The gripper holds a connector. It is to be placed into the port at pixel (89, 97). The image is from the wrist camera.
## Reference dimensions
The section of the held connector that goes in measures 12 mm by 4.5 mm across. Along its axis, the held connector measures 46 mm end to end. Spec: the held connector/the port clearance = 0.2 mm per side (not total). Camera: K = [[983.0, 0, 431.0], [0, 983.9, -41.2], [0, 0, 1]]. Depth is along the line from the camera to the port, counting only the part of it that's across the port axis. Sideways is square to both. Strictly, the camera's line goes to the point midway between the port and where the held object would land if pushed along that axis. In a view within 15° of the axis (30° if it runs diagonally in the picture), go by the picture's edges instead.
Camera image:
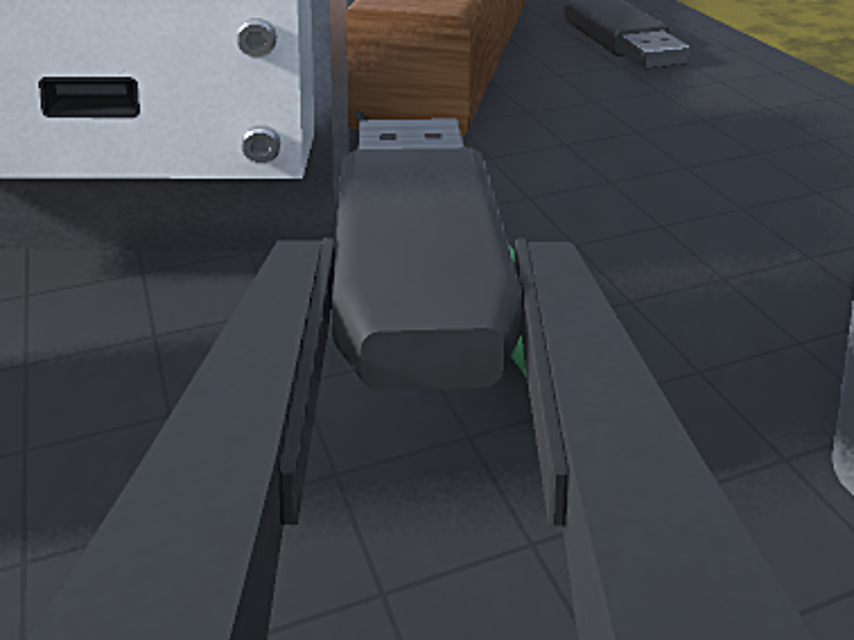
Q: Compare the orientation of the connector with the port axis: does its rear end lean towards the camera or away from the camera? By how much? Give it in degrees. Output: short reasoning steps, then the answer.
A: Tip at x=408, y=136
30 mm back along its center line: x=421, y=258
If it were straight, that would be at x=402, y=276
The difference has a component of 24.1 px towards the camera
At about 9.79 px/mm, that's 24.1 / 9.79 = 2.5 mm
Its rear end leans asin(2.5 / 30) = 5° that way, so its tip points away from the camera
Final answer: 5° towards

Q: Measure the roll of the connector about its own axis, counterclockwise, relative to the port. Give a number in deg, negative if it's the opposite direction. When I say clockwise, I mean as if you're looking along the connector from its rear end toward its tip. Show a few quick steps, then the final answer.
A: Across its tip, its midline runs from x=359, y=137 to x=457, y=135
Matched to the port, that would run from x=359, y=137 to x=457, y=135
So it's rolled about 0°
Final answer: 0

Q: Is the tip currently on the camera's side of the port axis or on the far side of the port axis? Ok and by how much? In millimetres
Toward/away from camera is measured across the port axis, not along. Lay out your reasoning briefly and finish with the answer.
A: Tip at x=408, y=136, port at x=89, y=97
Gap along the axis ≈ 15.0 mm
Pushed straight in, it lands at x=410, y=88
Its miss has a component of 132.8 px towards the camera
Scale that way ≈ 6.76 px/mm
Offset = 132.8 / 6.76 = 19.6 mm
Final answer: 19.6 mm to the camera's side
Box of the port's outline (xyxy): [42, 80, 136, 114]
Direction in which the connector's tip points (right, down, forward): [-0.06, -0.20, 0.98]
